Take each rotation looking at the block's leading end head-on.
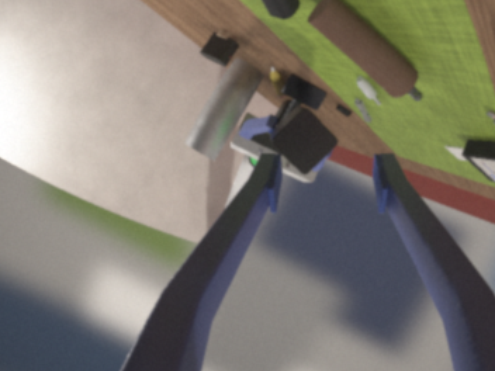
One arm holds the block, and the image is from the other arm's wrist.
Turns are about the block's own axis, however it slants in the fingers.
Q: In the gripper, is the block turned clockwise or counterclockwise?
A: Clockwise
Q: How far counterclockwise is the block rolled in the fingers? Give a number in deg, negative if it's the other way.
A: -18.6
